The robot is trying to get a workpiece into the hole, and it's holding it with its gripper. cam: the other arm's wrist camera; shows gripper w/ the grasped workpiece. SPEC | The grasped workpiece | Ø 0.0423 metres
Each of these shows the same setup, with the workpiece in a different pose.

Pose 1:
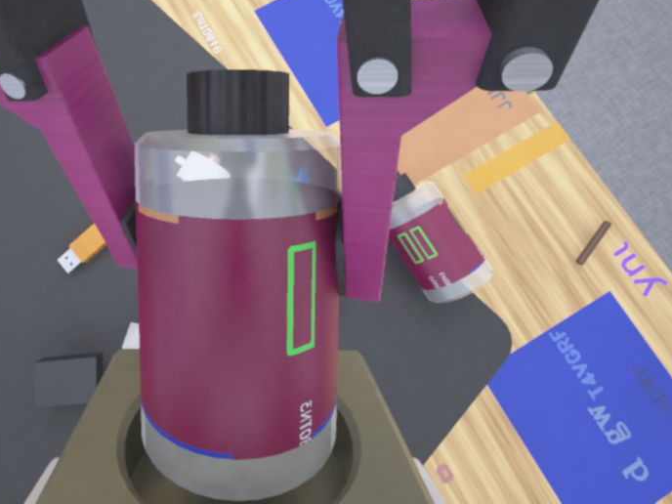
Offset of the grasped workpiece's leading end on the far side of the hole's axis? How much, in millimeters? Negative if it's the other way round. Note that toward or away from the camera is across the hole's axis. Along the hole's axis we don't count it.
0
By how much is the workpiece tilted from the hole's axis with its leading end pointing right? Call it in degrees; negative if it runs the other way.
0
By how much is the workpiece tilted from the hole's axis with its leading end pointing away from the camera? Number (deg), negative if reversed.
0
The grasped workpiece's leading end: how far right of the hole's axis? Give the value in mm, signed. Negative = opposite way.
0
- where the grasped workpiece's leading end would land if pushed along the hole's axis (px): (238, 423)

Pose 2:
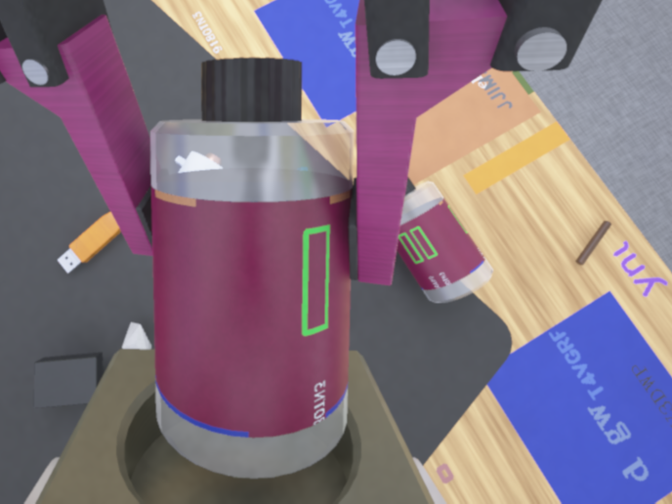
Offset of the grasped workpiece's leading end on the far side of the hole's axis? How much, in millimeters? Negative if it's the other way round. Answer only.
+2
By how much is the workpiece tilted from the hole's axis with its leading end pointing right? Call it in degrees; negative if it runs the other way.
0
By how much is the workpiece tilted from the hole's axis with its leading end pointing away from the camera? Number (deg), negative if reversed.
0
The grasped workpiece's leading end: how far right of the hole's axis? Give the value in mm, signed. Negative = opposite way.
+3
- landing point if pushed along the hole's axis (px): (250, 416)

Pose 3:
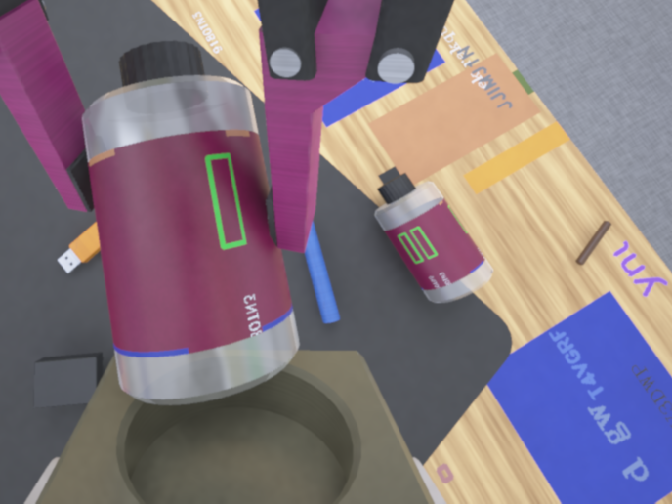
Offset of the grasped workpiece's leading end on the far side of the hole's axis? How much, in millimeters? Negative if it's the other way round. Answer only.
+7
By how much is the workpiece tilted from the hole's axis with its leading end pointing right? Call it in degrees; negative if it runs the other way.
+10
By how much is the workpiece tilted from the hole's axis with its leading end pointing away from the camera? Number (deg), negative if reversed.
-14
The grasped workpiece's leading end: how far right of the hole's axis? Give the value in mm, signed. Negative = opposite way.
-6
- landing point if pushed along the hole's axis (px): (212, 403)

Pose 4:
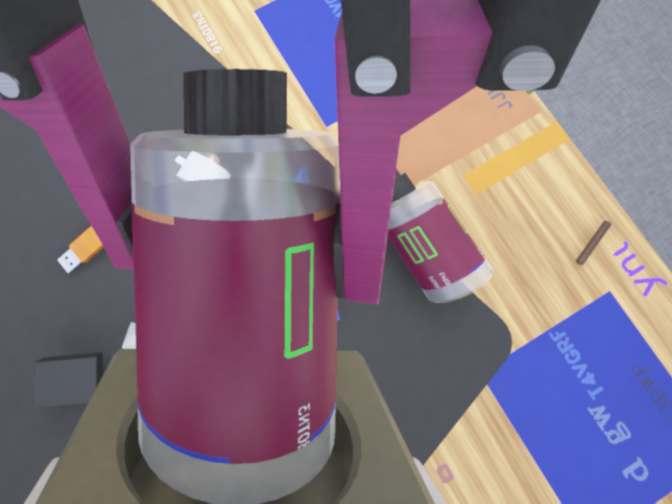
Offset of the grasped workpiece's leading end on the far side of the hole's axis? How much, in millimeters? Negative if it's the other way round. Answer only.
-1
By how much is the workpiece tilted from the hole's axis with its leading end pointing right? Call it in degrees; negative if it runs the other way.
0
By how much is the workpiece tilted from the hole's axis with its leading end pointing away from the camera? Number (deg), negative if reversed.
0
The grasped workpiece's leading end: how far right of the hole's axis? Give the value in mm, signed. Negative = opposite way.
0
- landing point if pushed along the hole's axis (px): (236, 426)
